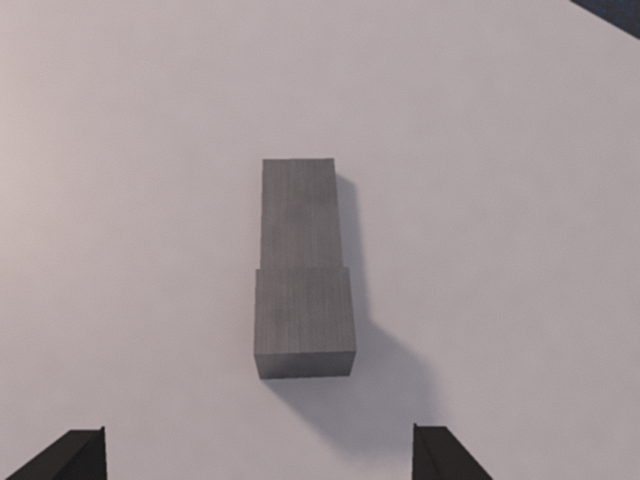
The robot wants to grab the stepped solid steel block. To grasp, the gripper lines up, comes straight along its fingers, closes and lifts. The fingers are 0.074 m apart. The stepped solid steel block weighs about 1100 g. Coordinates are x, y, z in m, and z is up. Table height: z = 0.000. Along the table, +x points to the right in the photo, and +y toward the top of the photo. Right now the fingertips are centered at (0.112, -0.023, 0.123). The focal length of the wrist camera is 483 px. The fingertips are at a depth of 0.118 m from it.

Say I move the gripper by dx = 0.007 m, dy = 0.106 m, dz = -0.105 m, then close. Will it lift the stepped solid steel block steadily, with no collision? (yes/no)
yes
